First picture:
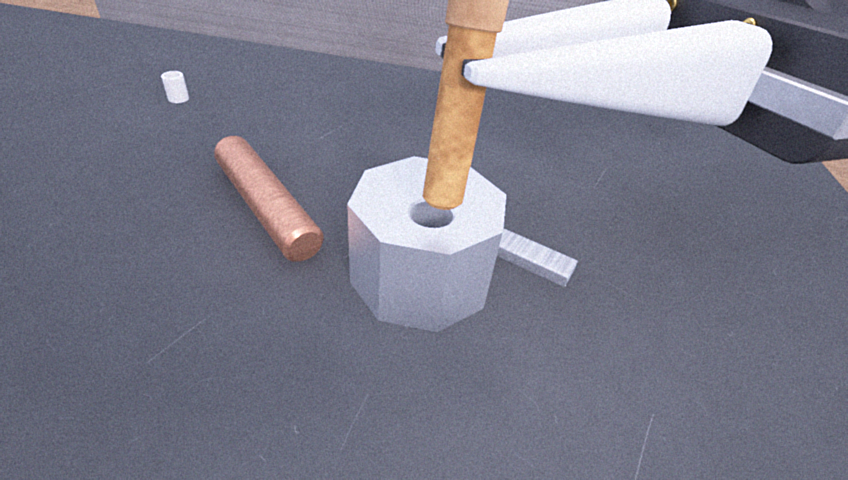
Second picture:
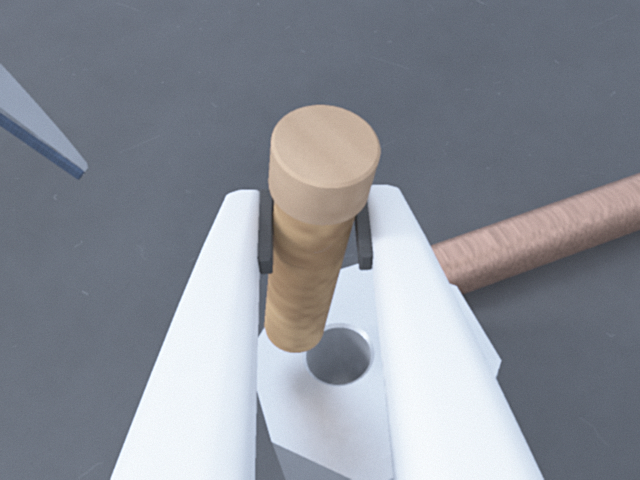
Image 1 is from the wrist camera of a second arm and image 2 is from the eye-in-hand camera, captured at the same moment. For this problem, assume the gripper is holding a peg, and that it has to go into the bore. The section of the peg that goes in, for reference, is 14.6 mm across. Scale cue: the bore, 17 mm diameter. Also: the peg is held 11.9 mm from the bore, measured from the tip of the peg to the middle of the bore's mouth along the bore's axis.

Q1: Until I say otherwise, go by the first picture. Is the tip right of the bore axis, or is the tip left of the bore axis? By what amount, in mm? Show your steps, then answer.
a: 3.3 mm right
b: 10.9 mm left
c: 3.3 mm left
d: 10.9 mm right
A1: Tip at (441, 203), bore at (431, 212)
Gap along the axis ≈ 11.9 mm
Pushed straight in, it lands at (438, 229)
Its miss has a component of 8.7 px right
Scale that way ≈ 2.65 px/mm
Offset = 8.7 / 2.65 = 3.3 mm
Answer: a
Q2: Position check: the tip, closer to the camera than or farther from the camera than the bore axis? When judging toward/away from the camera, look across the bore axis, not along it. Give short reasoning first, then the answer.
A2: The first picture: tip at (441, 203), bore at (431, 212)
The second picture: tip at (293, 328), bore at (338, 353)
Let g be the gap along the axis, d the offset away from the first picture's camera, and s the offset to the right in the first picture
s ≈ 3.3 mm
In the first picture it looks 3.6 mm out along the axis: 0.79 g + 0.61 d - 0.01 s = 3.6
In the second picture it looks -10.0 mm across the axis (right is positive): 0.89 d - 0.46 s = -10.0
Solving: g = 12.0 mm, d = -9.5 mm
Answer: Closer
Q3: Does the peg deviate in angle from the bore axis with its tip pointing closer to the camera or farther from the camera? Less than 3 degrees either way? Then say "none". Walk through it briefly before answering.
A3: If it were straight, the peg would be seen about 54° from end-on
It's seen about 67° from end-on
Its upper end leans 67 - 54 = 13° farther from the camera, so its tip points closer to the camera
Answer: Closer
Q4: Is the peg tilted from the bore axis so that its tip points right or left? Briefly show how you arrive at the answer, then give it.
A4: Tip at (441, 203)
50 mm back along its center line: (468, 53)
If it were straight, that would be at (460, 61)
The difference has a component of 7.6 px right
At about 3.42 px/mm, that's 7.6 / 3.42 = 2.2 mm
Its upper end leans asin(2.2 / 50) = 3° that way, so its tip points left
Answer: Left
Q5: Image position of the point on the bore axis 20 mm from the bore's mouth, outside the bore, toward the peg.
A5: (436, 168)
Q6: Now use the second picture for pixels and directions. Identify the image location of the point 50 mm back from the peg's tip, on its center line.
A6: (314, 209)
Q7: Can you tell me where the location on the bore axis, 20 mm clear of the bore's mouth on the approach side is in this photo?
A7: (332, 309)
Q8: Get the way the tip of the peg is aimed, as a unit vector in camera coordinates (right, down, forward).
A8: [-0.11, 0.55, 0.83]
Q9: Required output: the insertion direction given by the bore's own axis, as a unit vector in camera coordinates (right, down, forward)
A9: [0.09, 0.65, 0.76]
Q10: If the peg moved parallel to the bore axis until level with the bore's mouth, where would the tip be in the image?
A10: (299, 353)
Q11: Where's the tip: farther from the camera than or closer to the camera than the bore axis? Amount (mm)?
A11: Farther, 2.1 mm
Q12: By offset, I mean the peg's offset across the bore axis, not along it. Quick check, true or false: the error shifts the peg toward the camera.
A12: False
